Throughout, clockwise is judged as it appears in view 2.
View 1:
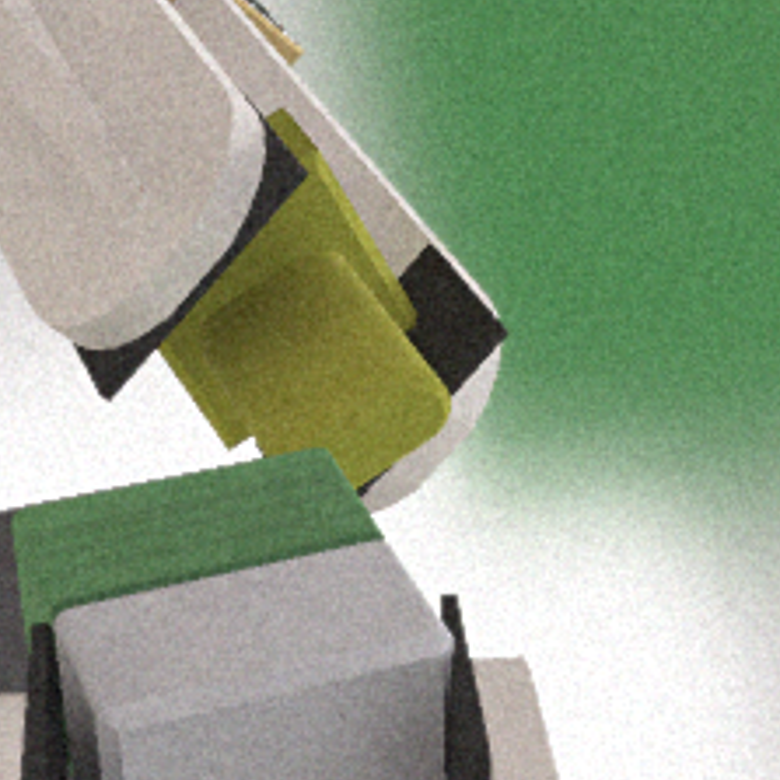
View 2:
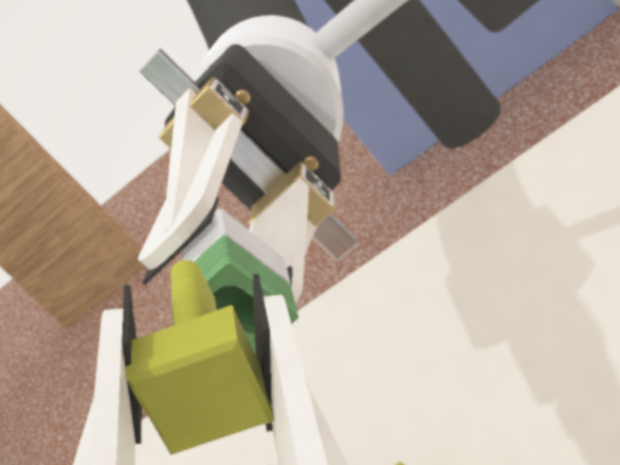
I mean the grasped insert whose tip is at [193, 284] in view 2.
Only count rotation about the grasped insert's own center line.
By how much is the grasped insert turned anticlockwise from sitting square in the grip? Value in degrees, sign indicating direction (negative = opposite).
17.8
